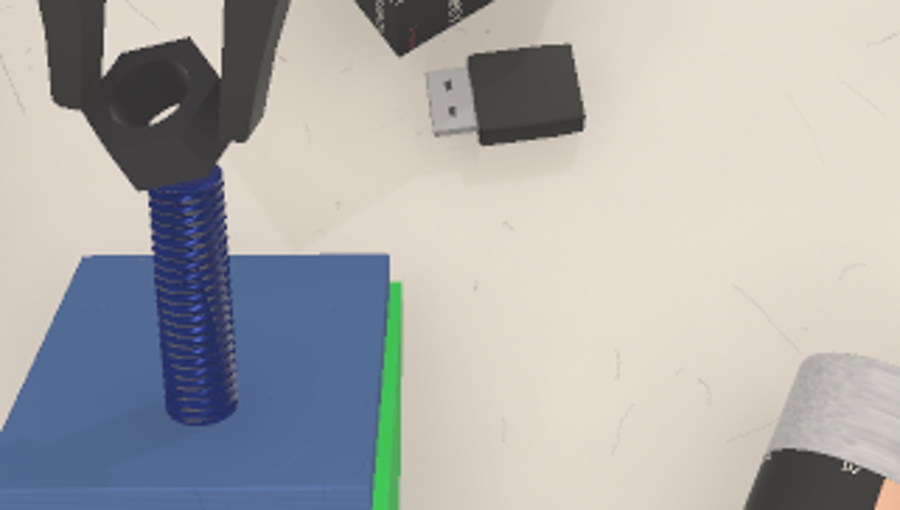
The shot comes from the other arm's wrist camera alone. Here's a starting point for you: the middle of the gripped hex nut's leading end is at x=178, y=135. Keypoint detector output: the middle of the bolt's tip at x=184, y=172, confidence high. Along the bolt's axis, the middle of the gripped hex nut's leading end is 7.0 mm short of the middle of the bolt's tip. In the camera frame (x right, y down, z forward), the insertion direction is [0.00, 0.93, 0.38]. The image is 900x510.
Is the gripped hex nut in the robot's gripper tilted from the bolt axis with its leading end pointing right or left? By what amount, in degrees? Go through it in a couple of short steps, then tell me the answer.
Leading end at x=178, y=135
10 mm back along its center line: x=150, y=94
If it were straight, that would be at x=173, y=73
The difference has a component of 25.1 px left
At about 6.93 px/mm, that's 25.1 / 6.93 = 3.6 mm
Its rear end leans asin(3.6 / 10) = 21° that way, so its leading end points right
Final answer: right, 21°
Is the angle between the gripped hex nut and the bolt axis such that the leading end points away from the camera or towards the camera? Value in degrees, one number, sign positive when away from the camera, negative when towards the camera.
+25
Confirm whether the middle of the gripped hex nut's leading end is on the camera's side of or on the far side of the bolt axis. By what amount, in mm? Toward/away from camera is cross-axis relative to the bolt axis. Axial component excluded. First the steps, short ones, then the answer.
Leading end at x=178, y=135, bolt at x=184, y=172
Gap along the axis ≈ 7.0 mm
Pushed straight on, it lands at x=181, y=177
Its miss has a component of 4.6 px towards the camera
Scale that way ≈ 2.68 px/mm
Offset = 4.6 / 2.68 = 1.7 mm
Final answer: camera's side, 1.7 mm
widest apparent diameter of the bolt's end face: 76 px
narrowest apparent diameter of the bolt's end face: 31 px
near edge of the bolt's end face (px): x=185, y=188
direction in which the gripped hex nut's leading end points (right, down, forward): [0.27, 0.61, 0.74]
